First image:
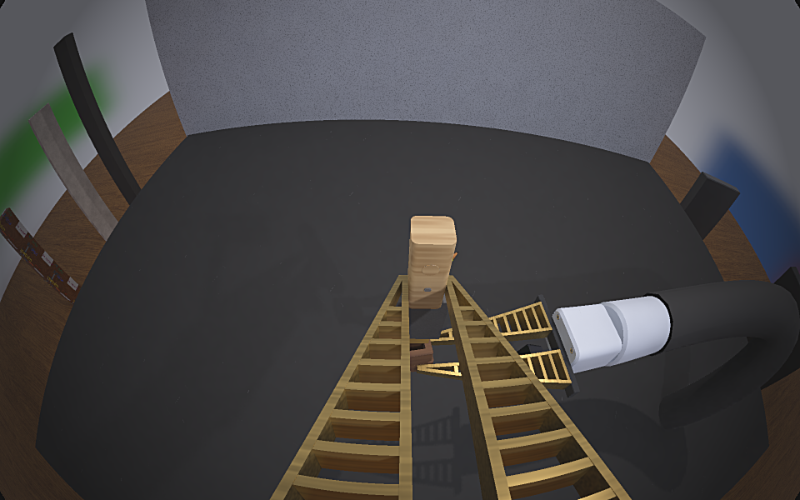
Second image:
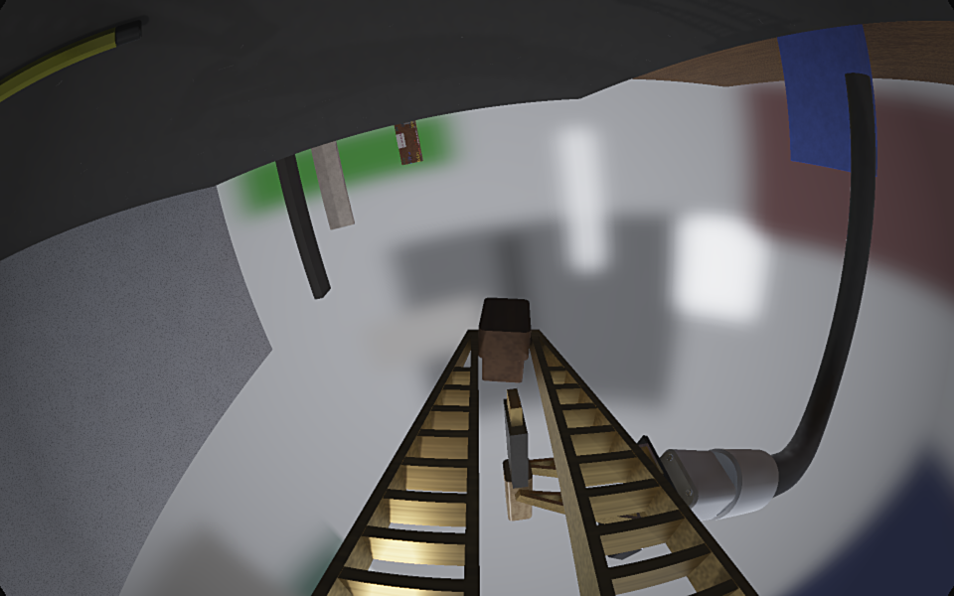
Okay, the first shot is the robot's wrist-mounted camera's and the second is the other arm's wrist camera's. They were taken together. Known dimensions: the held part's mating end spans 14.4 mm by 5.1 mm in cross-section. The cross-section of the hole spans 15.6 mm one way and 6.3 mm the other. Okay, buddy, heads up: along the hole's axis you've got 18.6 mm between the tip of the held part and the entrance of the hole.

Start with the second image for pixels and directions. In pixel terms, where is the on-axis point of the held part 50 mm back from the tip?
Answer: [517, 465]

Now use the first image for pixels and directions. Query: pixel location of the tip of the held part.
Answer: [417, 340]

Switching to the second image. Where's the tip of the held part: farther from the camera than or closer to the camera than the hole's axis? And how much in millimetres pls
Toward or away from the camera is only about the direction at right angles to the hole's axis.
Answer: closer, 0.1 mm

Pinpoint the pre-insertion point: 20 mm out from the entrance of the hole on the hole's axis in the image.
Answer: [501, 399]

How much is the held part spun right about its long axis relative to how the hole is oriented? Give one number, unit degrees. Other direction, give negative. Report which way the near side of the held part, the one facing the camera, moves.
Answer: +9

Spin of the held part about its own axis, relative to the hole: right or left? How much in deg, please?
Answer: right, 9°

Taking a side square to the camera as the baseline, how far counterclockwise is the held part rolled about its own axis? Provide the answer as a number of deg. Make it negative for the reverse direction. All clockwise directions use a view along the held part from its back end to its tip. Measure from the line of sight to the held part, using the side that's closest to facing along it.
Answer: -6

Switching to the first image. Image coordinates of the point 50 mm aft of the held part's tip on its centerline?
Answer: [423, 299]

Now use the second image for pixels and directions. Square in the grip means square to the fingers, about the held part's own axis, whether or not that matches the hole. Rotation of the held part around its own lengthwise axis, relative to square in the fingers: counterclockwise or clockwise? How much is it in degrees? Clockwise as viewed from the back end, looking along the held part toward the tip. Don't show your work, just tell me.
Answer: 0°

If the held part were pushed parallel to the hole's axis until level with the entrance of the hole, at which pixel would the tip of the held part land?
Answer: [516, 365]

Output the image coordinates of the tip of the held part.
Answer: [513, 398]

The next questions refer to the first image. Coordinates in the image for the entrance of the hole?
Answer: [414, 346]

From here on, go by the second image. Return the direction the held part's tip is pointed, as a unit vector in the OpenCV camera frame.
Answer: [-0.10, -0.91, -0.41]

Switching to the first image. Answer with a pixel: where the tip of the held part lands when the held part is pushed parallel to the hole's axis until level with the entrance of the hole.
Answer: [415, 353]

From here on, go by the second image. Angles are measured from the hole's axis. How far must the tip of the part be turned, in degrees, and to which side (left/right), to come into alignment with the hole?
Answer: 6 degrees, right

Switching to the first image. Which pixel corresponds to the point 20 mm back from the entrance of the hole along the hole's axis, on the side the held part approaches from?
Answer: [415, 331]

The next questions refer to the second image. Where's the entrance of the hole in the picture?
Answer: [503, 364]
